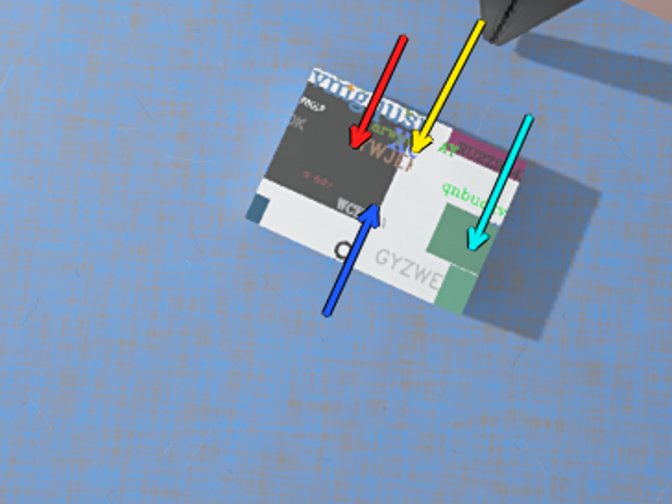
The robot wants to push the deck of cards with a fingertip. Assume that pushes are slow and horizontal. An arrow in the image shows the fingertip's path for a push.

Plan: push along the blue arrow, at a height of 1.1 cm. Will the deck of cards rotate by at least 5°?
No
